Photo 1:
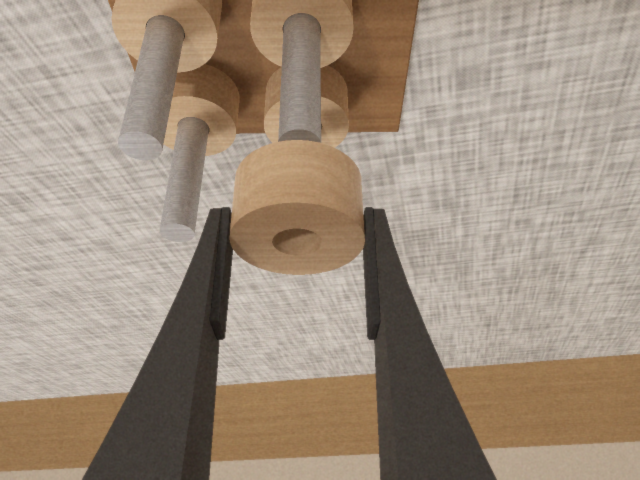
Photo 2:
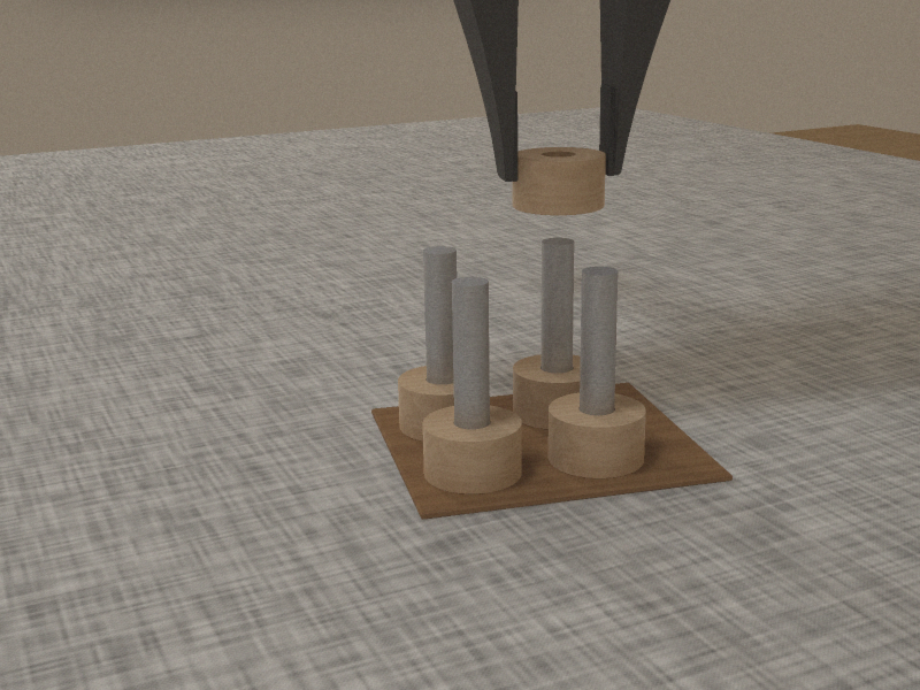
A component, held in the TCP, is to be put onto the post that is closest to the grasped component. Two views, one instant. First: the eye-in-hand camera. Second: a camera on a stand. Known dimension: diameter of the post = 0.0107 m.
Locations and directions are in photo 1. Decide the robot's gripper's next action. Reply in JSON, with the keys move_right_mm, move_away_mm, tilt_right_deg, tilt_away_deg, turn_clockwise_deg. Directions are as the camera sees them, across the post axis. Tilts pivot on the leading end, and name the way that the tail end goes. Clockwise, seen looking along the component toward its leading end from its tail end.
{"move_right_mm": 0.0, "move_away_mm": -0.2, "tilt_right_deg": 0, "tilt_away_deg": 0, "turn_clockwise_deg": 0}
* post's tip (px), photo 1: x=299, y=144
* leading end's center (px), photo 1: x=298, y=182
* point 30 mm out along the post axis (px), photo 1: x=297, y=246
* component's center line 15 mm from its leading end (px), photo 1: x=297, y=235
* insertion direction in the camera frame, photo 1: [0.00, -0.85, 0.52]
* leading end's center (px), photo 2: x=558, y=206
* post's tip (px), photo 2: x=557, y=241
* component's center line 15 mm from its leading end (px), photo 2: x=558, y=160
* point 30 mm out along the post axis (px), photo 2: x=558, y=150
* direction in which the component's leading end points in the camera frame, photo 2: [0.02, 0.95, 0.31]
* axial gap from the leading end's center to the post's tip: 12 mm
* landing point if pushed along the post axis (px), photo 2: x=557, y=241
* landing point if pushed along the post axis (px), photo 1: x=299, y=144
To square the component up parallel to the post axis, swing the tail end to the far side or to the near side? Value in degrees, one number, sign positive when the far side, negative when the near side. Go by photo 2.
0
